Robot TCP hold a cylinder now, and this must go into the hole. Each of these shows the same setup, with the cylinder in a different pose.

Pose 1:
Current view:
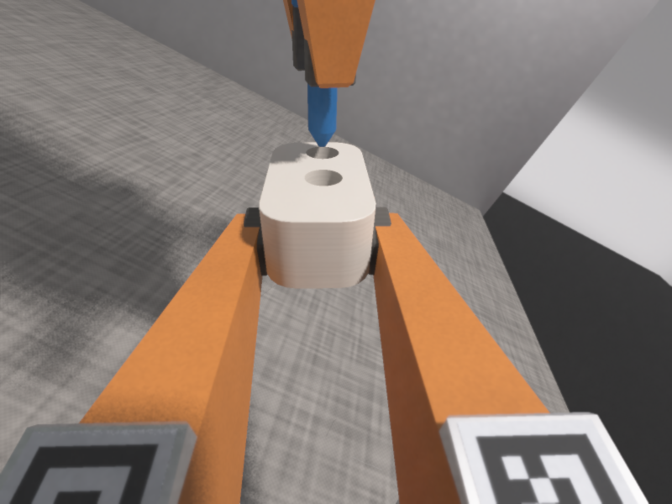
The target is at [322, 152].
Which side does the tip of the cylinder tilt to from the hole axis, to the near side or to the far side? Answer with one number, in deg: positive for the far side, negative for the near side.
0.1
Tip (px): [322, 145]
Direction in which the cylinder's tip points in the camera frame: [-0.02, 0.80, 0.61]
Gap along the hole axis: 1.9 mm

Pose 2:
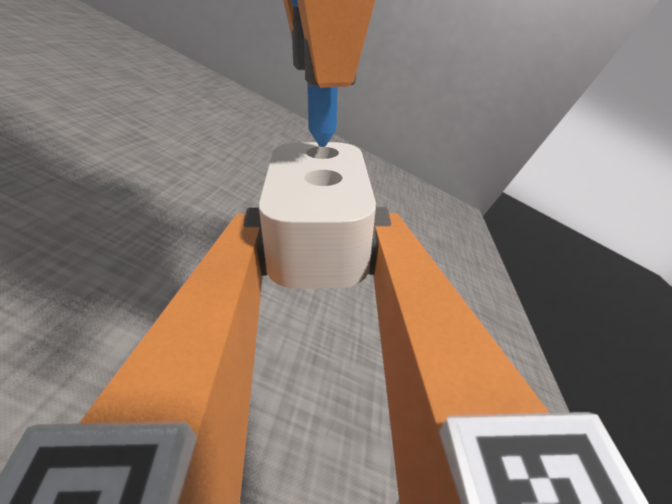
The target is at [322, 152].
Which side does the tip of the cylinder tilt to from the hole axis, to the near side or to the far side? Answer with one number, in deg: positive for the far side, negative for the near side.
0.0
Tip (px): [322, 145]
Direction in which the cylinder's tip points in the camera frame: [-0.01, 0.80, 0.60]
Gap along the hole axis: 2.0 mm

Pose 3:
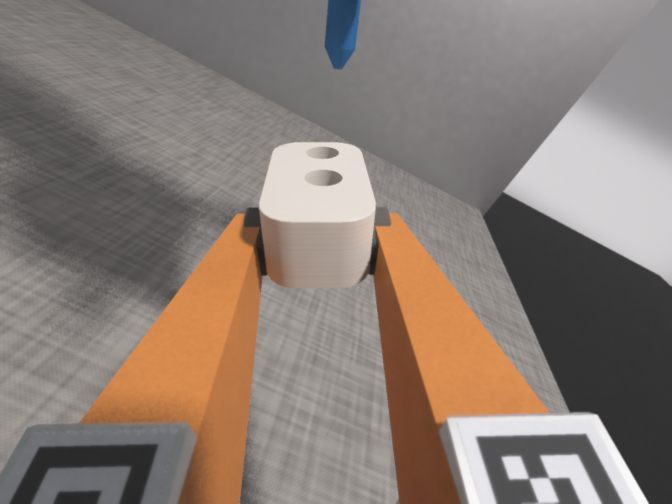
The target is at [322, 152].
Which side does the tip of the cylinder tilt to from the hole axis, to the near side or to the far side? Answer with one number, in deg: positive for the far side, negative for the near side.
-5.5
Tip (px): [337, 68]
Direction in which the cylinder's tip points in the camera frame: [-0.10, 0.85, 0.52]
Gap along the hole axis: 20.3 mm

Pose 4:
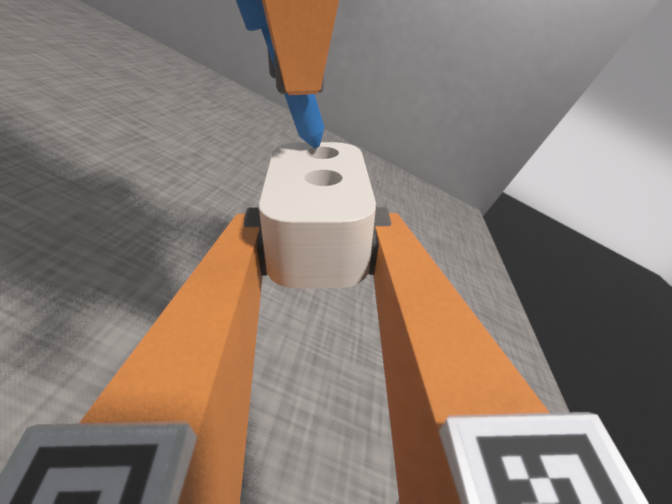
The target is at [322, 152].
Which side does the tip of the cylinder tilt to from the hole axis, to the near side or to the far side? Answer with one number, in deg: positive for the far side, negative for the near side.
2.9
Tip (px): [316, 146]
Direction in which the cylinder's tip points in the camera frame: [0.28, 0.73, 0.62]
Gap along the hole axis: 0.5 mm

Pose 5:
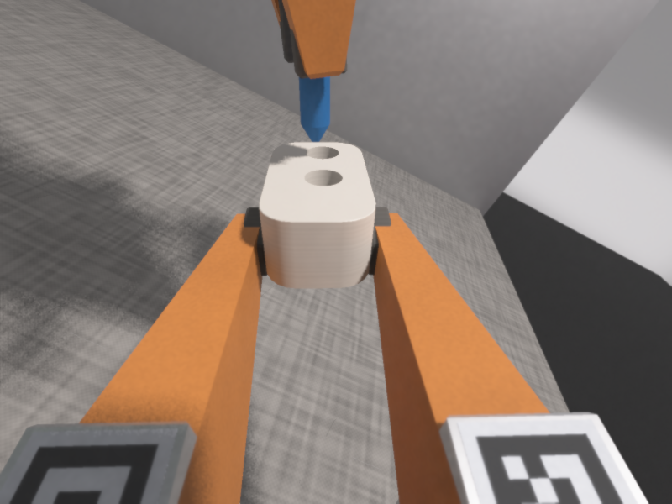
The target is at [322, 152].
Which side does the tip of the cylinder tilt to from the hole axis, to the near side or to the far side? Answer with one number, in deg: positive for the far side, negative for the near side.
-2.2
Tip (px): [315, 141]
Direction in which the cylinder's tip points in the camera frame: [0.00, 0.82, 0.57]
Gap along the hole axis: 4.3 mm

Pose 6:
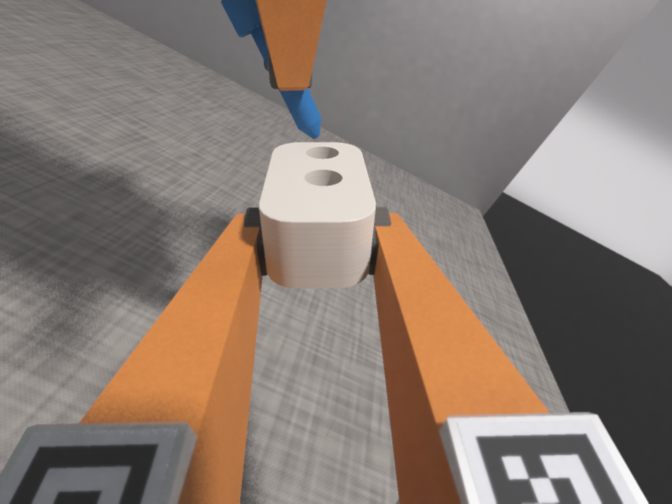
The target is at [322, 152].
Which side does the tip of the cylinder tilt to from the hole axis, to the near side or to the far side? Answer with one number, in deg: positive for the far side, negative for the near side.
-4.3
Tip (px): [316, 137]
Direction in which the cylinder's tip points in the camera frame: [0.42, 0.76, 0.50]
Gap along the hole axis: 0.6 mm
